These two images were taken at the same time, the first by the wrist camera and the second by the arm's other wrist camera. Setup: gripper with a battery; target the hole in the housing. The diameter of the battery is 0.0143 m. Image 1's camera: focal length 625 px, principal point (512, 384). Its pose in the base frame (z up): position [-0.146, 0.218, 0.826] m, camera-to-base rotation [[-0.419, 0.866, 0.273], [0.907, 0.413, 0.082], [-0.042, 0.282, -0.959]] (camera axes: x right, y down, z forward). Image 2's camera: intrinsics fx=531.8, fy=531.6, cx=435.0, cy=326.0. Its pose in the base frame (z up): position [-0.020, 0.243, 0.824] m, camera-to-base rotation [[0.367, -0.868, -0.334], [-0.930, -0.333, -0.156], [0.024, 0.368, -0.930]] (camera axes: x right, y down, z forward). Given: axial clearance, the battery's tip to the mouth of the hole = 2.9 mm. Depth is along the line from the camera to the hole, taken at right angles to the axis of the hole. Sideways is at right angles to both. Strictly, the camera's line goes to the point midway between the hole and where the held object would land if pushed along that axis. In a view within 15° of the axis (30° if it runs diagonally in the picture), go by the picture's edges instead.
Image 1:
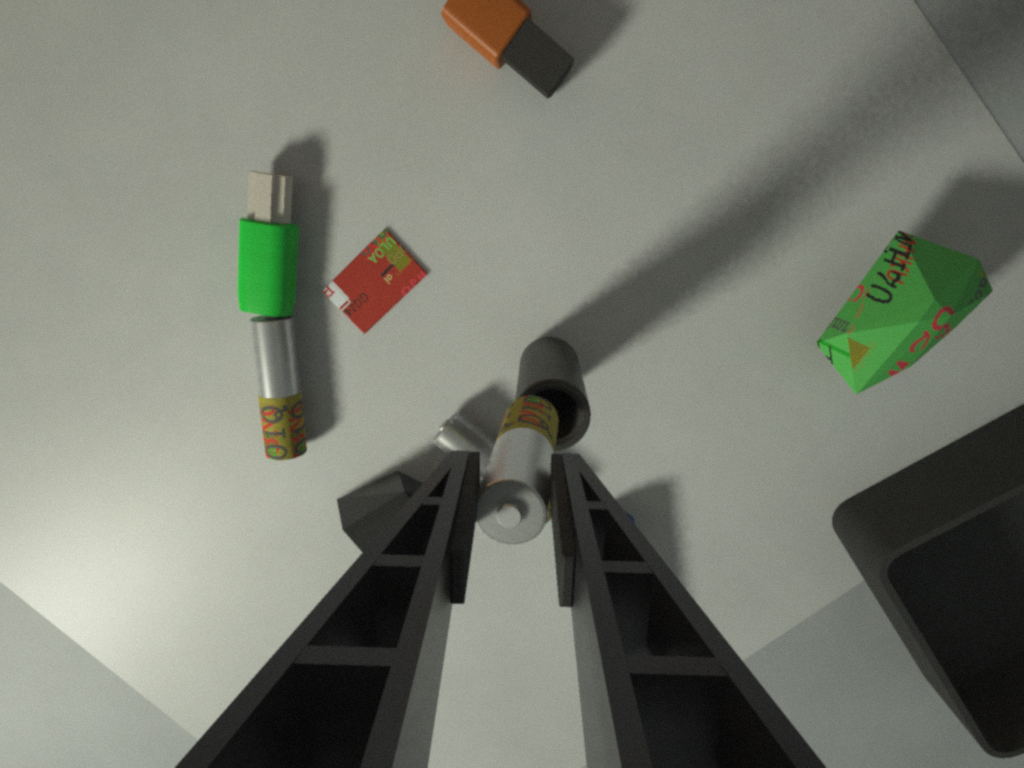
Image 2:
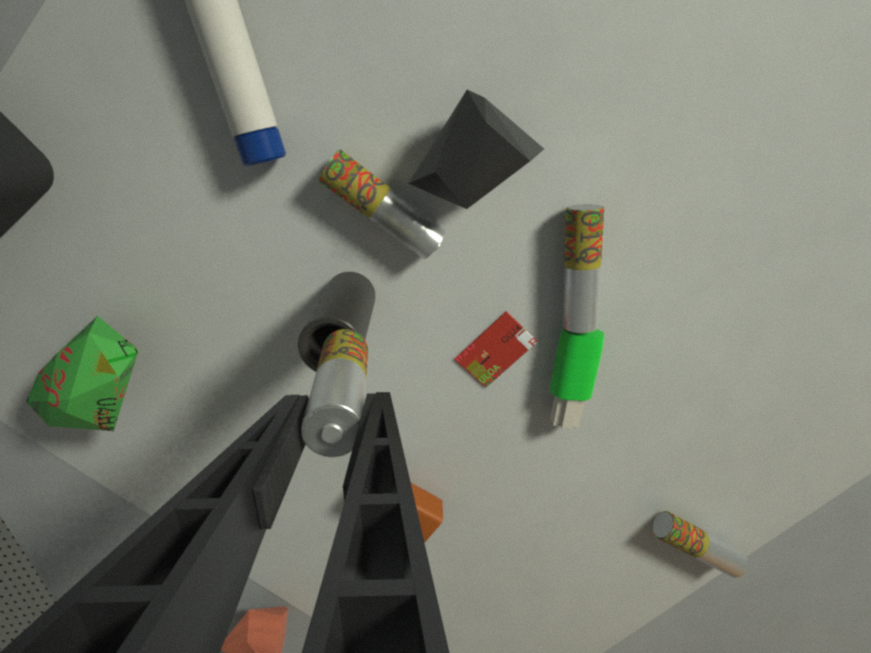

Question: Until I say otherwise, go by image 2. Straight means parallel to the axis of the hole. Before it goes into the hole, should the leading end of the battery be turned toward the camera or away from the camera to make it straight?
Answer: toward
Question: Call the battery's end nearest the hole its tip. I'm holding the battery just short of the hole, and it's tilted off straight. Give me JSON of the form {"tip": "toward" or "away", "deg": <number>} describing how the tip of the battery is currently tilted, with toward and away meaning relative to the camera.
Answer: {"tip": "away", "deg": 3}
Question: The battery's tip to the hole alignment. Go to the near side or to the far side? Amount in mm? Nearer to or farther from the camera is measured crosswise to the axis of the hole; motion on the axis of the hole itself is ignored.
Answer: 2.5 mm to the far side
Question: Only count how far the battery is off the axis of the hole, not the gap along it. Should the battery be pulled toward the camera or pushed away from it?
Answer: pushed
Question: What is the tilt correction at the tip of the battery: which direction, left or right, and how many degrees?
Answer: Right, 3°
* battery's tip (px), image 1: (531, 420)
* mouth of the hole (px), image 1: (552, 416)
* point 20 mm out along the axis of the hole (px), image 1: (553, 443)
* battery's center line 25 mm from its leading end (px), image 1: (522, 459)
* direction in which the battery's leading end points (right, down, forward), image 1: [0.11, -0.30, 0.95]
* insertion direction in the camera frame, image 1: [0.04, -0.28, 0.96]
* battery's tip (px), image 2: (345, 349)
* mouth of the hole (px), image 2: (330, 347)
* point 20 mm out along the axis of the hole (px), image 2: (319, 375)
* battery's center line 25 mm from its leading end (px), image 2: (340, 384)
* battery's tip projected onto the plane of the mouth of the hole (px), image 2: (347, 346)
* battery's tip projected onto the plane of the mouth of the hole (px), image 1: (531, 416)
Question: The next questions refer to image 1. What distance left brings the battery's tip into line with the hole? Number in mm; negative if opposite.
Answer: -5.5
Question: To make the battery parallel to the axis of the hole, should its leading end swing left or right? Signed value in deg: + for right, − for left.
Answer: -4
